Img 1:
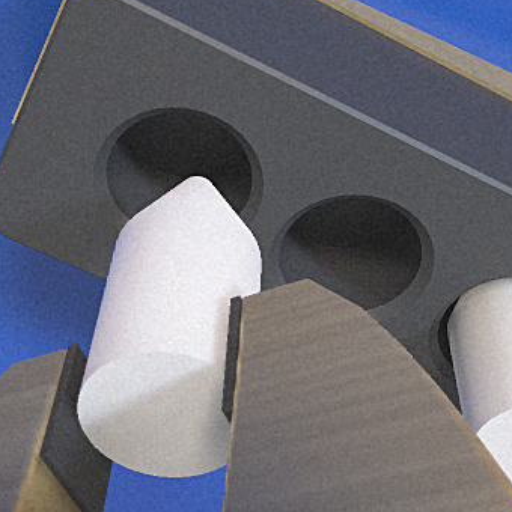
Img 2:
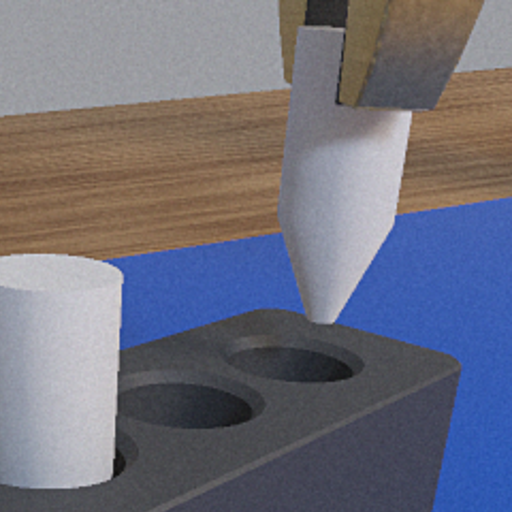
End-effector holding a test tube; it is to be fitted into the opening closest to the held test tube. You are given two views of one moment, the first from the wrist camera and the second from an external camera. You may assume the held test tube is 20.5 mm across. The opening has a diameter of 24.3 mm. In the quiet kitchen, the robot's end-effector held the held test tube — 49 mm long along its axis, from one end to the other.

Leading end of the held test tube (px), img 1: [197, 190]
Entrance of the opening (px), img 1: [177, 184]
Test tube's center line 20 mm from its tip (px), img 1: [186, 269]
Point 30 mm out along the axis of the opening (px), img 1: [158, 298]
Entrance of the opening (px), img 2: [291, 357]
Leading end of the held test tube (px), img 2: [320, 319]
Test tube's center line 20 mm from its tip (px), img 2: [336, 209]
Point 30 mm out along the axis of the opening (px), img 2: [311, 198]
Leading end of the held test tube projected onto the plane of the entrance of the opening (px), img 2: [314, 367]
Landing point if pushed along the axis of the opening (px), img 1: [201, 159]
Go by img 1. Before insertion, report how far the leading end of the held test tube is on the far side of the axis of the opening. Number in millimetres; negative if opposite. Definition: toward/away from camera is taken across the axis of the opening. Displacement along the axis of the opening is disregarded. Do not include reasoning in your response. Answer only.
-5
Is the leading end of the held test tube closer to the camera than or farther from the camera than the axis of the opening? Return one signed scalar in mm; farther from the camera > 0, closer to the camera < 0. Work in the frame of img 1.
-5
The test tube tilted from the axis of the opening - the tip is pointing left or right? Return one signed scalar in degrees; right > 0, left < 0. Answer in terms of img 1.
0
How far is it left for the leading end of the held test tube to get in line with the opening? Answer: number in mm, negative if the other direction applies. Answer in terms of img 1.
3
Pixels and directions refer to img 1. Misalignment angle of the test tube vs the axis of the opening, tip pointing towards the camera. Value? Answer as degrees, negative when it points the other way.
0
